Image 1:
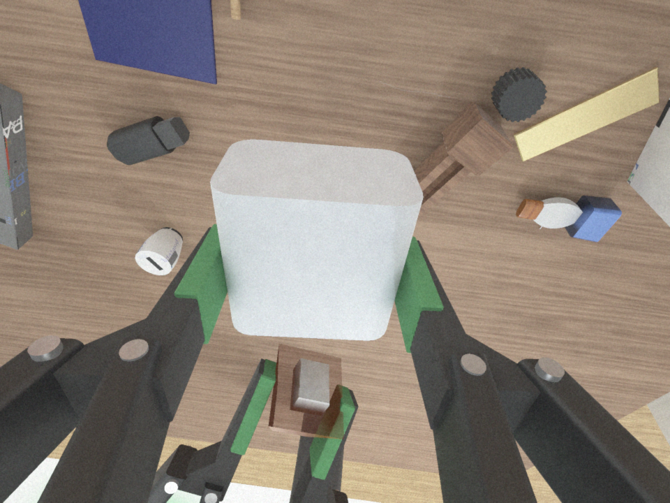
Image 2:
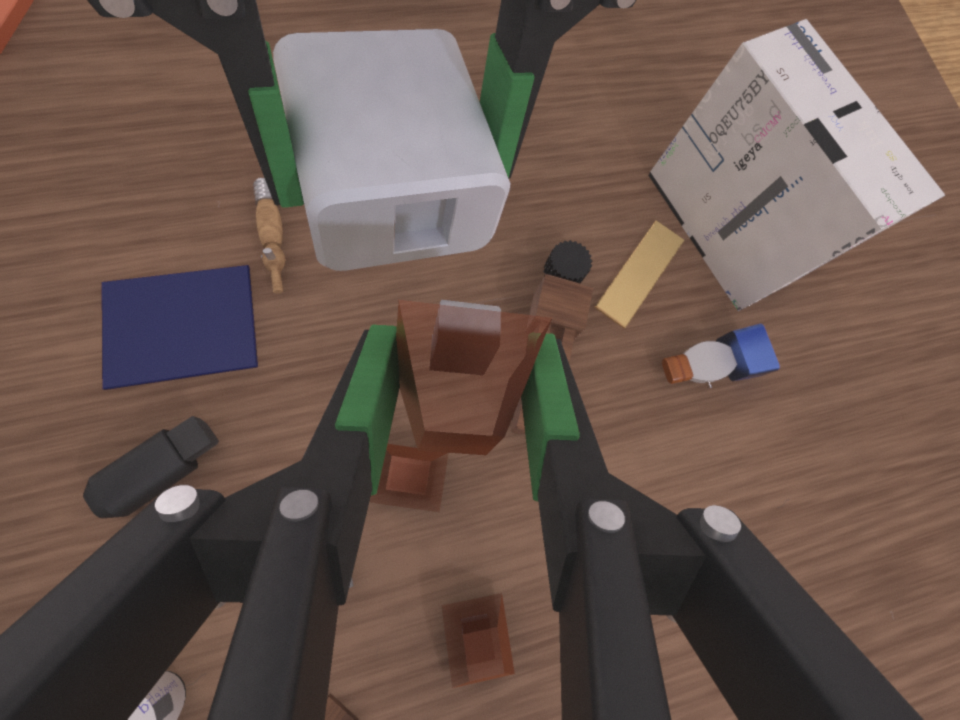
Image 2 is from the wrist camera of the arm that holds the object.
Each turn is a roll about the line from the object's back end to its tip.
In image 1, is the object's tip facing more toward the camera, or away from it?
Toward

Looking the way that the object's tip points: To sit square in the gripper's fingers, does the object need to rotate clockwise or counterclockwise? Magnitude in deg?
7.7° counterclockwise

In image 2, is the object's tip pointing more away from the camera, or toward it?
Away
